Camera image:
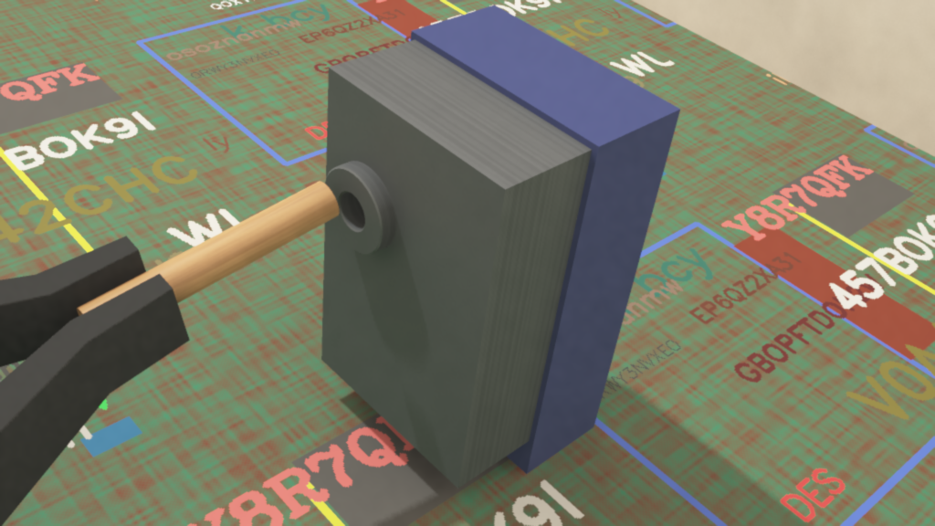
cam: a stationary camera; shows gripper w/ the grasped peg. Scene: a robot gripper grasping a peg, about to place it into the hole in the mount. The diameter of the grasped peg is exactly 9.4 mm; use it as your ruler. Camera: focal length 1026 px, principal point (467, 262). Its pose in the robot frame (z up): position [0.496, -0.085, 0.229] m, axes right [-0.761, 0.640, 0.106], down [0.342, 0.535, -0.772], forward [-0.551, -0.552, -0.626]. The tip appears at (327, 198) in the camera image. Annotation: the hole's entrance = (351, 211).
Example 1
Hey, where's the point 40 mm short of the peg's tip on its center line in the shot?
(180, 277)
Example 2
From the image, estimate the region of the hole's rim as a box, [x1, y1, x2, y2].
[339, 192, 364, 230]
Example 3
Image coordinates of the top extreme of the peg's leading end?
(318, 181)
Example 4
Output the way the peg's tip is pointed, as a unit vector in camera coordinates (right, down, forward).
[0.77, -0.47, 0.44]
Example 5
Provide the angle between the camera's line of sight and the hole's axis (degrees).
59°
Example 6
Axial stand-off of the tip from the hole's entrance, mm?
4 mm
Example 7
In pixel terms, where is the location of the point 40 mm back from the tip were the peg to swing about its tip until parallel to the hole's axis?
(180, 259)
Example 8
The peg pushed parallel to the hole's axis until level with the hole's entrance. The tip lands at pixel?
(340, 193)
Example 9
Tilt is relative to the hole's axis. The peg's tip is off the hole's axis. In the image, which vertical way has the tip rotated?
Up
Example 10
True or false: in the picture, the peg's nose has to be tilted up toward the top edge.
False
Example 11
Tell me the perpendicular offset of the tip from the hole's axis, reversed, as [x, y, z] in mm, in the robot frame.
[-0.2, 4.3, -2.9]
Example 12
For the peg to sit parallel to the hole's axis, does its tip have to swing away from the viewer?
Yes
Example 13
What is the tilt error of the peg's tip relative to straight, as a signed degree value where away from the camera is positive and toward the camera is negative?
-8°
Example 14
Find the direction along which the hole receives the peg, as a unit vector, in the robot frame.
[-1.00, -0.05, 0.00]
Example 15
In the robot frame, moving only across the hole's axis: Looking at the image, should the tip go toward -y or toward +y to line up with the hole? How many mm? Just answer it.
+y, 4 mm
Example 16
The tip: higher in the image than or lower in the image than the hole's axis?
Higher
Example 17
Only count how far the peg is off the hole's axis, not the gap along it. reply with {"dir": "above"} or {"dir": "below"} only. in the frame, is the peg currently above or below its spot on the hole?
{"dir": "above"}
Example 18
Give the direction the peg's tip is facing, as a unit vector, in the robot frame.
[-0.99, 0.00, 0.17]
